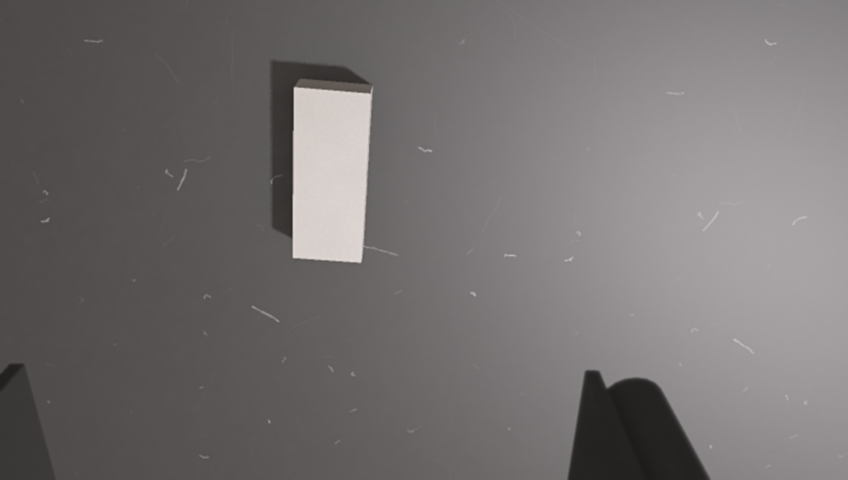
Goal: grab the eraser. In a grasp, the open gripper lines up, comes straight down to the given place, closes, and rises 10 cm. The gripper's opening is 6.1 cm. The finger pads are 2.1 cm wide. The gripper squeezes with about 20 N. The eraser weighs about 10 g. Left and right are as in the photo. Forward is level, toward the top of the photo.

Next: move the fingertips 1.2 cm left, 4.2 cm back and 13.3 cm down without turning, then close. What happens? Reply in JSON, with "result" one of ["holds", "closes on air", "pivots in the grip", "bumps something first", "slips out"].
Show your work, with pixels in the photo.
Open fingertips: (242, 252) and (432, 255)
Their height above the table: 0.4 cm
Way in: clear.
The fingers overlap it by 0.8 cm from their tips.
Width at the pads: 2.0 cm
Once gripped, the pads press on it head-on.
Weight: about 10 g
Center of mass: (331, 173), 2.3 cm horizontally from the middle of where it's gripped
The pads can hold that.
Answer: {"result": "holds"}

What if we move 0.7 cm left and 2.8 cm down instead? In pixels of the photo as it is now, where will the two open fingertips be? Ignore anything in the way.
(88, 311) and (486, 317)

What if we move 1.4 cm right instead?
(171, 436) and (691, 440)
